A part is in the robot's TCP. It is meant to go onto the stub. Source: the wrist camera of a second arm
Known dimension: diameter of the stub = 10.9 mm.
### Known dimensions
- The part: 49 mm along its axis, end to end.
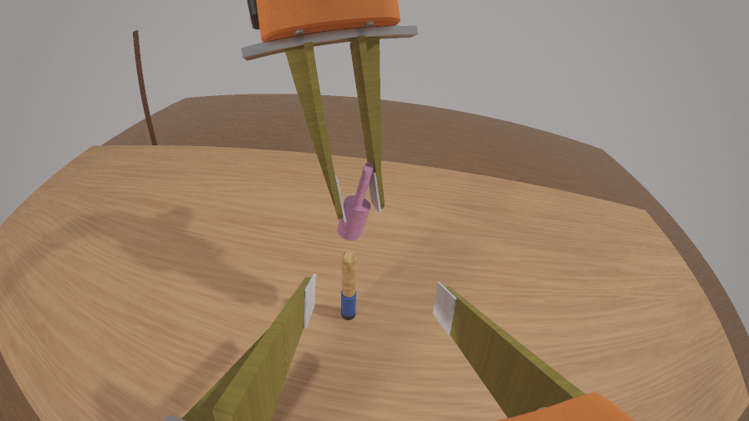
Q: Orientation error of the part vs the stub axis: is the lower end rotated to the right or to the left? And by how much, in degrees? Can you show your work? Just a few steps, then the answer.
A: Lower end at (348, 232)
30 mm back along its center line: (360, 194)
If it were straight, that would be at (350, 194)
The difference has a component of 10.3 px to the right
At about 1.7 px/mm, that's 10.3 / 1.7 = 6.1 mm
Its tail end leans asin(6.1 / 30) = 12° that way, so its lower end points to the left
=> 12° left
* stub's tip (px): (349, 255)
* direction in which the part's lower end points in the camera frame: [-0.28, 0.79, 0.54]
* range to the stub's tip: 19.3 cm
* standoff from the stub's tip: 22.5 mm
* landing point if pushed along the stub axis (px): (348, 255)
